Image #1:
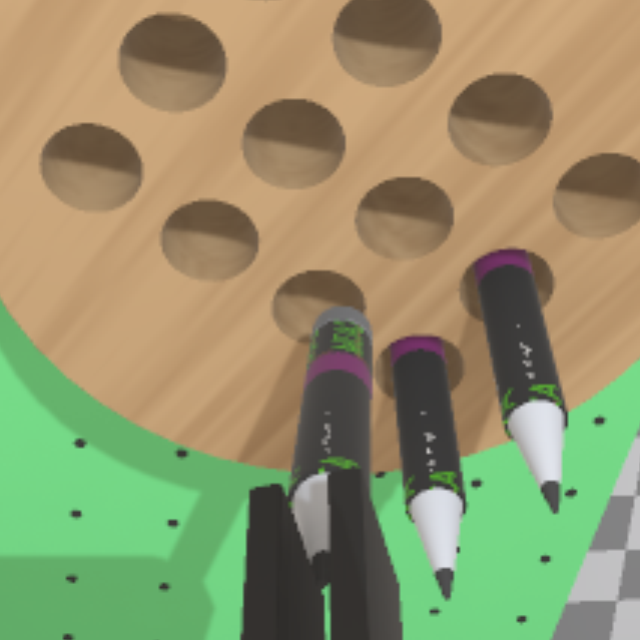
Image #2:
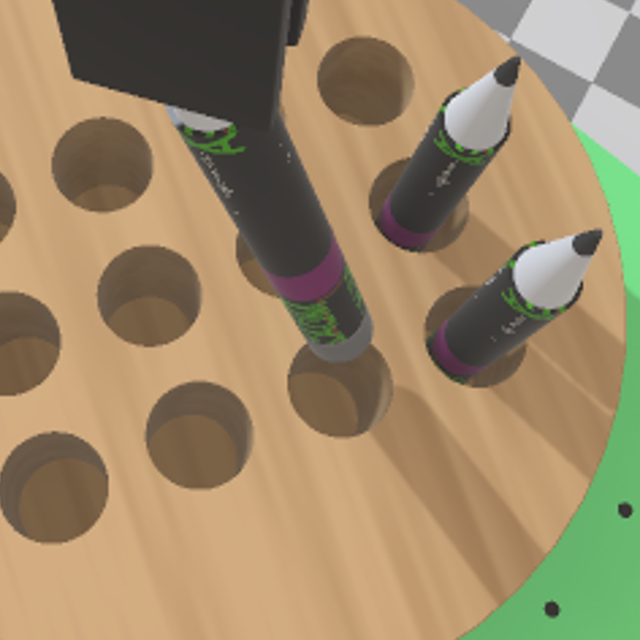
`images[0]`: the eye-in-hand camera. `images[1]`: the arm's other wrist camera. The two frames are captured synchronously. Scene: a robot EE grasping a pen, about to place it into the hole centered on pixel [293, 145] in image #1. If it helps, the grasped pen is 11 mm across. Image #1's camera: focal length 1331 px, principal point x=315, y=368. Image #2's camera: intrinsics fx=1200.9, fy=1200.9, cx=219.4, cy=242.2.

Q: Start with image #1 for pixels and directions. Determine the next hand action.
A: Tilt the pen's tail end 3° right and 20° to the far side, pivoting on its leading end. Shift the pen 7.5 mm left and 31.3 mm to the near side. Then slide it straight in.
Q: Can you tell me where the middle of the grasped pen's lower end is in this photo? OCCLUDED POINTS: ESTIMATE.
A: x=342, y=333
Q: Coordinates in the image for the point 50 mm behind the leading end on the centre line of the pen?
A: x=334, y=435
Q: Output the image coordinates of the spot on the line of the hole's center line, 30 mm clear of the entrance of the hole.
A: x=294, y=241
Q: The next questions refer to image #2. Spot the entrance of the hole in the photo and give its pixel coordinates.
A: x=149, y=295
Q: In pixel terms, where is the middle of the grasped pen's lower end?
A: x=340, y=332
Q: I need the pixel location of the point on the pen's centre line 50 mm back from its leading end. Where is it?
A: x=267, y=194
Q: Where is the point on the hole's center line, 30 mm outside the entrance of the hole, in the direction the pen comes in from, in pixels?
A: x=150, y=244
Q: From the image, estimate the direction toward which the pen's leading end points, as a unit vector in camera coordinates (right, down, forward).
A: [0.27, 0.41, 0.87]
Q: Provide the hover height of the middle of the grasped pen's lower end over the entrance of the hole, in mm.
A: 13.9 mm
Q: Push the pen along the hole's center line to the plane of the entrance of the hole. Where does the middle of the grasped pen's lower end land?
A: x=328, y=350
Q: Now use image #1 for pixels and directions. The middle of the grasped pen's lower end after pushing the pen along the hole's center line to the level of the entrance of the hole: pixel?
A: x=339, y=288
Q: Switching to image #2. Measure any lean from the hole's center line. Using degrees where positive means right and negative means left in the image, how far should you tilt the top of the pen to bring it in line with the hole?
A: 19°
